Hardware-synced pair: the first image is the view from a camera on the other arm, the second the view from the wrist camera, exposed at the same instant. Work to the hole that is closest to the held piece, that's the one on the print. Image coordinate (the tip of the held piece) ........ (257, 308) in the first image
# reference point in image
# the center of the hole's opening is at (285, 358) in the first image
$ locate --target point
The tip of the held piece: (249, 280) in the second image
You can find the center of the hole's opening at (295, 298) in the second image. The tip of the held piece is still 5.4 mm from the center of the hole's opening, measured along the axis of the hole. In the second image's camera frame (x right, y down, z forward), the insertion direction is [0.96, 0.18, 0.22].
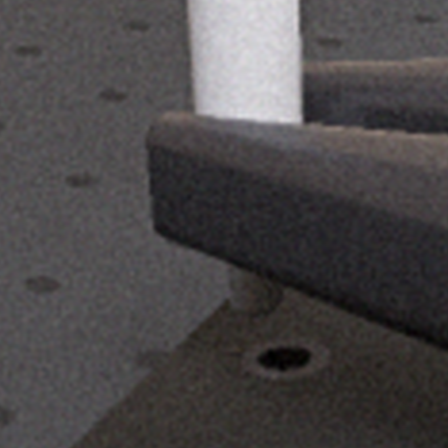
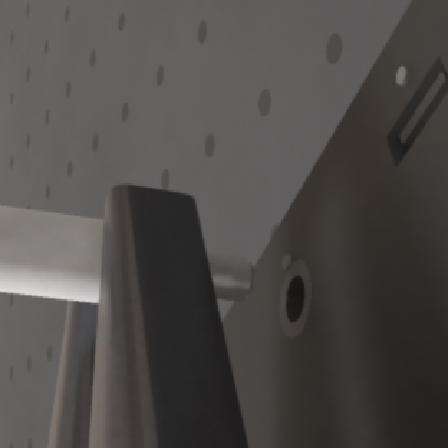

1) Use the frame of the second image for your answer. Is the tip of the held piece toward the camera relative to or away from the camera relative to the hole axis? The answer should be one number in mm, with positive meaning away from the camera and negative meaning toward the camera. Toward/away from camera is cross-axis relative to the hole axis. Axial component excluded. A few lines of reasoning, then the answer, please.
The second image: tip at (249, 280), hole at (295, 298)
The first image: tip at (257, 308), hole at (285, 358)
Let g be the gap along the axis, d the offset away from the second image's camera, and s the offset downward in the second image
s ≈ -1.4 mm
In the second image it looks 5.8 mm out along the axis: 0.92 g + 0.39 d = 5.8
In the first image it looks -2.7 mm across the axis (right is positive): -0.89 d + 0.45 s = -2.7
Solving: g = 5.3 mm, d = 2.3 mm
So: 2.3
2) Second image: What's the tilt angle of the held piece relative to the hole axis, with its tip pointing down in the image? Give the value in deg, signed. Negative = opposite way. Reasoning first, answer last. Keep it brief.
Tip at (249, 280)
30 mm back along its center line: (9, 249)
If it were straight, that would be at (11, 244)
The difference has a component of 5.0 px down in the image
At about 8.57 px/mm, that's 5.0 / 8.57 = 0.6 mm
Its back end leans asin(0.6 / 30) = 1° that way, so its tip points up in the image
So: -1
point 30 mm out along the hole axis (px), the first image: (276, 41)
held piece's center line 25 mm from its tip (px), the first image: (244, 40)
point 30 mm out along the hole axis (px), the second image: (57, 264)
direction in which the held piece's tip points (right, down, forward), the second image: [0.97, 0.16, 0.21]
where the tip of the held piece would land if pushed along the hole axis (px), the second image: (289, 286)
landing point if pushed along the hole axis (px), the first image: (259, 359)
